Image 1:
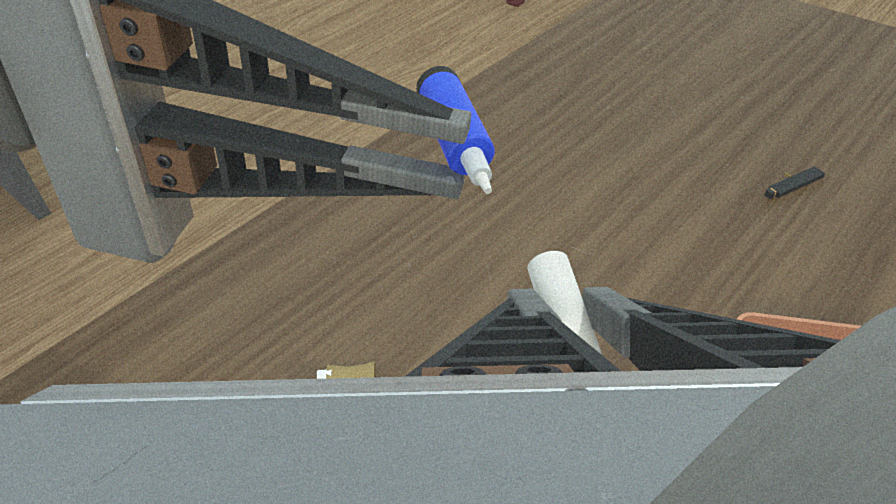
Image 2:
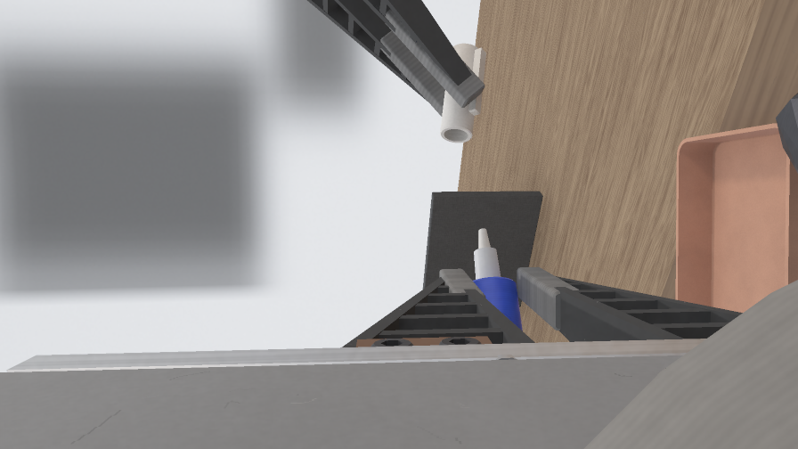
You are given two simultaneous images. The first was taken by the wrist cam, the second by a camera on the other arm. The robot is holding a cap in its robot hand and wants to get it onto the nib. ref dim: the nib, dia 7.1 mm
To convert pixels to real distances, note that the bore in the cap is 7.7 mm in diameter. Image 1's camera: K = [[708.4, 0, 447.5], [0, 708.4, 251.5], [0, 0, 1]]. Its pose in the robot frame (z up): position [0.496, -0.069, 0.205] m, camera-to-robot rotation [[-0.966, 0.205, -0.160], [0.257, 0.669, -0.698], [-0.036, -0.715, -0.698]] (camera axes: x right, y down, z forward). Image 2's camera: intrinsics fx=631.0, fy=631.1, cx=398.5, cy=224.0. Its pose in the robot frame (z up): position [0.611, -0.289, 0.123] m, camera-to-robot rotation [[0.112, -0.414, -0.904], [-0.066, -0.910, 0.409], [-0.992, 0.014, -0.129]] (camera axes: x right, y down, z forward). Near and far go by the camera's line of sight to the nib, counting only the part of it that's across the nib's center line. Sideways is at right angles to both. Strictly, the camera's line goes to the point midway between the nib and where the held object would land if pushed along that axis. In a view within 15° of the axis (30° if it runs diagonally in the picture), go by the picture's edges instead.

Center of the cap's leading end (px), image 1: (547, 262)
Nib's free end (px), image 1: (488, 190)
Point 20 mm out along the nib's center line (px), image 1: (510, 237)
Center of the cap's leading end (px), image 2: (456, 135)
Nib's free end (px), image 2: (482, 230)
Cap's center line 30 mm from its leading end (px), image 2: (464, 56)
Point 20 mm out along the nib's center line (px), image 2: (475, 169)
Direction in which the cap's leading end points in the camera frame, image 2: [-0.13, 0.92, -0.36]
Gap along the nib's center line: 34.8 mm
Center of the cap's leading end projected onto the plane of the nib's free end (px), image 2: (466, 236)
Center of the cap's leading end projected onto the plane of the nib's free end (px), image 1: (503, 177)
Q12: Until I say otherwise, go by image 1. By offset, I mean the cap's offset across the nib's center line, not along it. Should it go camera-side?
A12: No.
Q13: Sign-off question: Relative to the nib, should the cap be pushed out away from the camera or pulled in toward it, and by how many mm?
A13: Out away from the camera, 1.8 mm
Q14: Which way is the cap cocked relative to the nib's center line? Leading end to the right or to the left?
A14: Right
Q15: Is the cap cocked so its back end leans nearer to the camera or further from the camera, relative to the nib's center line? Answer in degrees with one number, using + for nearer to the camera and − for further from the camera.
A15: -8
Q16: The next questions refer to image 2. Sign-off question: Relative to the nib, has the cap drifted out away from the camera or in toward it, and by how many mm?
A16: Out away from the camera, 3.4 mm
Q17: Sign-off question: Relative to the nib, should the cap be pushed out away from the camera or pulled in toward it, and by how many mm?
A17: In toward the camera, 3.4 mm
